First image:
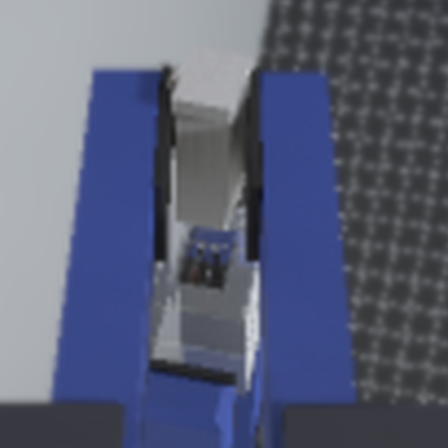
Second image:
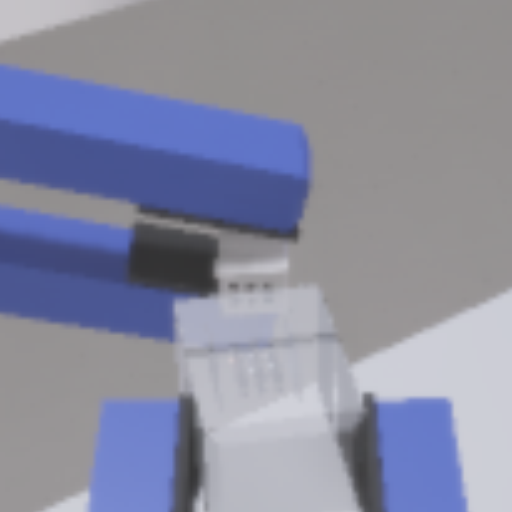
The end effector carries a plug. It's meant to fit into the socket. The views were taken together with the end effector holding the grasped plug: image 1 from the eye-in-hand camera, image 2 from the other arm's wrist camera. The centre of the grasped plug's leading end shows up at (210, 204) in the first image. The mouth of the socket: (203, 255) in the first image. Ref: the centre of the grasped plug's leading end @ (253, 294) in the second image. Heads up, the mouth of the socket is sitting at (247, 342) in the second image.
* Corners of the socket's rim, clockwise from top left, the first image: (185, 221), (237, 230), (223, 290), (168, 280)
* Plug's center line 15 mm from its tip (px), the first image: (211, 115)
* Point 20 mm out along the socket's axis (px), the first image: (198, 166)
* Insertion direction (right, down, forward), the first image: [-0.01, 0.58, 0.81]
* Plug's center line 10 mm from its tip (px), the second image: (254, 248)
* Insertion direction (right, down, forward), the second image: [0.23, 0.67, -0.71]
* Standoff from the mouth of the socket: 0.0087 m
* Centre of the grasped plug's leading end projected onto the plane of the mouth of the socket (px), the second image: (266, 336)
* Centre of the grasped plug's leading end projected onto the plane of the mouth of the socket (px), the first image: (211, 241)
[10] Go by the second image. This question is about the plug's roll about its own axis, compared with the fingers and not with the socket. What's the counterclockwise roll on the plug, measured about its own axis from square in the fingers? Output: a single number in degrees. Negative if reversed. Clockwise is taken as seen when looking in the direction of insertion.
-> -14.5
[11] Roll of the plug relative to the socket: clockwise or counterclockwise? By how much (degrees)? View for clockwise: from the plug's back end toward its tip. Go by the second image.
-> 2.3° clockwise
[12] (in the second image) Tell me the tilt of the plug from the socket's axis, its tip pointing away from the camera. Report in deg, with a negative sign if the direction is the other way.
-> -2.3
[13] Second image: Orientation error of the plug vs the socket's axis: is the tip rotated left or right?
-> Left
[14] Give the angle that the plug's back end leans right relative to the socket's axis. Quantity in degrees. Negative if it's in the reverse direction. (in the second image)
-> 10.2
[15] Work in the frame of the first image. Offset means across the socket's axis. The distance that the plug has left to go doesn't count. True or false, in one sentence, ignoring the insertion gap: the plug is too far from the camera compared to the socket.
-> True, it is too far from the camera.
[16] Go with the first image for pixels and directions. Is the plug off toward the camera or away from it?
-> away
